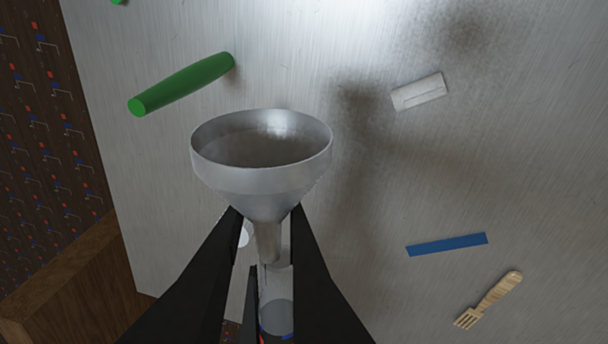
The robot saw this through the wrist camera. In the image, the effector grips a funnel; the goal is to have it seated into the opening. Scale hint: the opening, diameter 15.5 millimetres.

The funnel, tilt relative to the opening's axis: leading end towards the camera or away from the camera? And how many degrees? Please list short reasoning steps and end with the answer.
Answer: Leading end at [269, 255]
50 mm back along its center line: [264, 170]
If it were straight, that would be at [266, 167]
The difference has a component of 2.5 px towards the camera
At about 1.11 px/mm, that's 2.5 / 1.11 = 2.3 mm
Its rear end leans asin(2.3 / 50) = 3° that way, so its leading end points away from the camera
So: away, 3 deg
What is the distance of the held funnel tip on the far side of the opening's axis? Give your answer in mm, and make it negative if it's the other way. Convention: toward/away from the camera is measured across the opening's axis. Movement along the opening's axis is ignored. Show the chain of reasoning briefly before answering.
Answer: Leading end at [269, 255], opening at [279, 257]
Gap along the axis ≈ 3.0 mm
Pushed straight in, it lands at [269, 259]
Its miss has a component of 1.8 px towards the camera
Scale that way ≈ 1.4 px/mm
Offset = 1.8 / 1.4 = 1.3 mm
So: -1.3
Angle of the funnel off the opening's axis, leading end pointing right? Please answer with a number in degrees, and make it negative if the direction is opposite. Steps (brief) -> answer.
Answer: Leading end at [269, 255]
50 mm back along its center line: [264, 170]
If it were straight, that would be at [266, 167]
The difference has a component of 1.9 px left
At about 2.36 px/mm, that's 1.9 / 2.36 = 0.8 mm
Its rear end leans asin(0.8 / 50) = 1° that way, so its leading end points right
So: 1
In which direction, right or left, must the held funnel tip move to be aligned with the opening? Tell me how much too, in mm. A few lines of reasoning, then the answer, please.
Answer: Leading end at [269, 255], opening at [279, 257]
Gap along the axis ≈ 3.0 mm
Pushed straight in, it lands at [269, 259]
Its miss has a component of 9.8 px left
Scale that way ≈ 1.97 px/mm
Offset = 9.8 / 1.97 = 5.0 mm
So: right, 5.0 mm
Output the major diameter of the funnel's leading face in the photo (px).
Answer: 22 px
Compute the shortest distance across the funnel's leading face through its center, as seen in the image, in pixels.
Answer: 16 px
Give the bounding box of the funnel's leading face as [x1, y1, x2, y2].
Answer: [258, 247, 280, 263]
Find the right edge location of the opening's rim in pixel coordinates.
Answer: [294, 256]
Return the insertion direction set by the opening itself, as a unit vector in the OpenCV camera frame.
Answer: [-0.02, 0.88, 0.48]
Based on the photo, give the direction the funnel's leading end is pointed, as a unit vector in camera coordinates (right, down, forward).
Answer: [-0.01, 0.85, 0.52]
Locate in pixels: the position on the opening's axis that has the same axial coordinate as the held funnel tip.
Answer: [279, 253]
